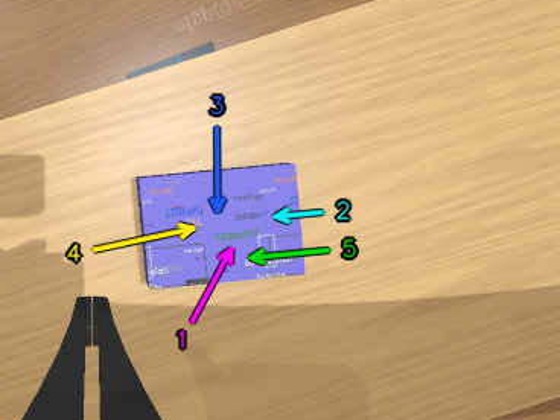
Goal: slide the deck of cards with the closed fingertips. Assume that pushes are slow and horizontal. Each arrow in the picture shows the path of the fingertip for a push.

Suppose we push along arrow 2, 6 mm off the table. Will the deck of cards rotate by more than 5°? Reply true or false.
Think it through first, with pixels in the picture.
The push goes from [321, 212] to [275, 216].
In the picture, it goes mostly left.
The center of mass is at [218, 224].
The push's line passes through the center of mass.
Pushing left, through the center of mass, slides it with almost no turn.
Answer: false
